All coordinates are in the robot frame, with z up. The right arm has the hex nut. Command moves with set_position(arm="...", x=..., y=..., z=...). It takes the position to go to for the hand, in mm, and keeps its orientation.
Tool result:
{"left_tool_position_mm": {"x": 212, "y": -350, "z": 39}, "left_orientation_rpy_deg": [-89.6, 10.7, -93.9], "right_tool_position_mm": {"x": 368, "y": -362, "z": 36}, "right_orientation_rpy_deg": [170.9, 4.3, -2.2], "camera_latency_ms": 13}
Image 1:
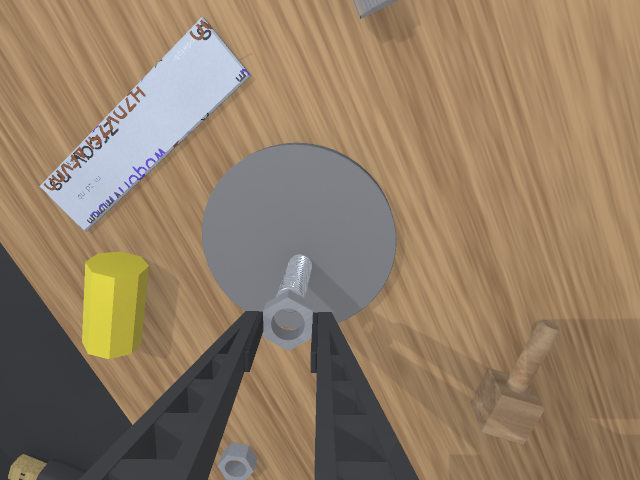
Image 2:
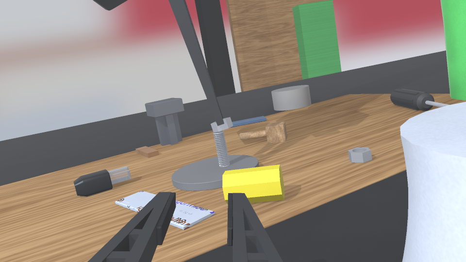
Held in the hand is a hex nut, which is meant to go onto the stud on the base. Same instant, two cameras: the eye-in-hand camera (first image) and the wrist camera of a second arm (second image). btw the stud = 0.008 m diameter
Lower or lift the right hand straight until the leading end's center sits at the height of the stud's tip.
set_position(arm="right", x=368, y=-362, z=35)
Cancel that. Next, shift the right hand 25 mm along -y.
set_position(arm="right", x=368, y=-387, z=36)
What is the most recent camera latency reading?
13 ms
